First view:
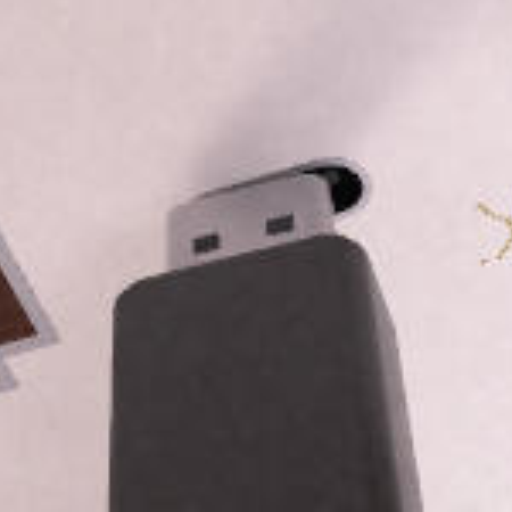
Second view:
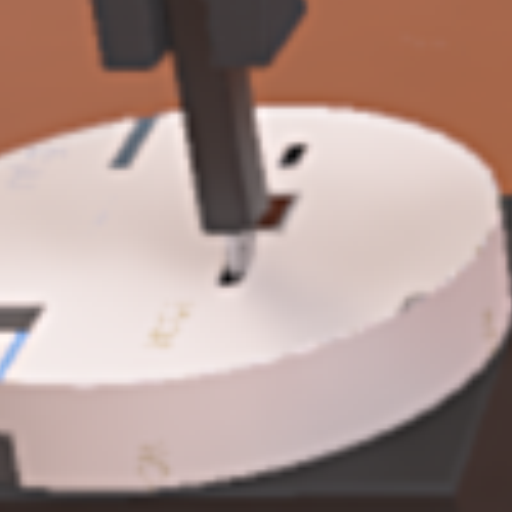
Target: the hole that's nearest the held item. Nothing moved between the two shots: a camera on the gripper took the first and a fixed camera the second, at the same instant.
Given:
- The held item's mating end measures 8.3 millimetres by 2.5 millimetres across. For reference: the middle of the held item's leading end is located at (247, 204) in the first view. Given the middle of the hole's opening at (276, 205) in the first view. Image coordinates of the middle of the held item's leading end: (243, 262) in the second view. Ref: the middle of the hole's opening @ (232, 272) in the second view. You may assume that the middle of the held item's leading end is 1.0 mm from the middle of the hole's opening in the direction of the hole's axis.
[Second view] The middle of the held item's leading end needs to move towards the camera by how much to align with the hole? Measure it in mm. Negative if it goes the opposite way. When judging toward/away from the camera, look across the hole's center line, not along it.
1
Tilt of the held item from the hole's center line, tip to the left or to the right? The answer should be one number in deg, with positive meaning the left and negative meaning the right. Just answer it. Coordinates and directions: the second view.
-0.8
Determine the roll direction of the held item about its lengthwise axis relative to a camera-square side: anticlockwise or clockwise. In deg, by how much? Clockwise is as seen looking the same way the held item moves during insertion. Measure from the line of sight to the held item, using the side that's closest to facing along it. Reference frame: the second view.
Can't tell exactly from this view: probably between 49.0° clockwise and 8.0° clockwise. A closer look or another angle would help.
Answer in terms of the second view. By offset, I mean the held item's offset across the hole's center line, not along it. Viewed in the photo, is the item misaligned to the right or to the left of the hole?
Right
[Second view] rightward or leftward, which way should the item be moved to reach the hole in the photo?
leftward
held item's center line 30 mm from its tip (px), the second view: (211, 67)
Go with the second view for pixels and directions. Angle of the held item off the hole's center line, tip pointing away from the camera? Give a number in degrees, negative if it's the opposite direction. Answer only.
-0.2
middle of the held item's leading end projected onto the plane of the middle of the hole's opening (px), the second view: (244, 269)
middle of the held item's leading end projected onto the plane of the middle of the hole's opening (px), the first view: (246, 189)
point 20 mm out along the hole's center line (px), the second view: (213, 143)
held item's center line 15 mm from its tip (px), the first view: (264, 458)
